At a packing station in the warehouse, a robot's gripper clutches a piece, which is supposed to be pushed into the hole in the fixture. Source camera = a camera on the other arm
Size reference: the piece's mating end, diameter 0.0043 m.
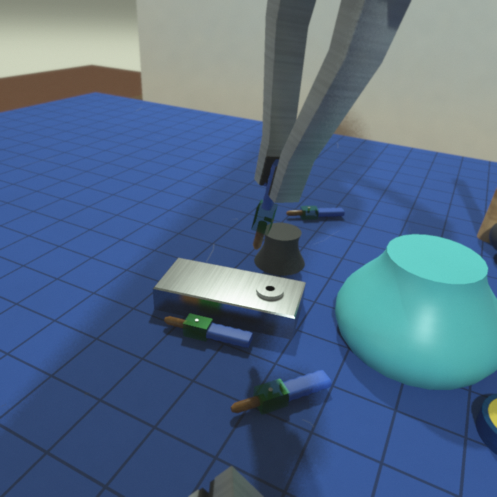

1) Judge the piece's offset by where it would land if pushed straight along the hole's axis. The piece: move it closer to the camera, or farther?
Farther
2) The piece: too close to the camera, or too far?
Too close
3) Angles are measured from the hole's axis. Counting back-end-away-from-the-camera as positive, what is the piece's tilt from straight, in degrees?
-4 degrees
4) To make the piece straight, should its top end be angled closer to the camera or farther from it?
It should be angled farther from the camera.
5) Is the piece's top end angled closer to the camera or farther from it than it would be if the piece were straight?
It's angled closer to the camera.
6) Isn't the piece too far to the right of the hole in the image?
No
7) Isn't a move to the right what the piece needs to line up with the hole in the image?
Yes
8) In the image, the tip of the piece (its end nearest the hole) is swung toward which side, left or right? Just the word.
left
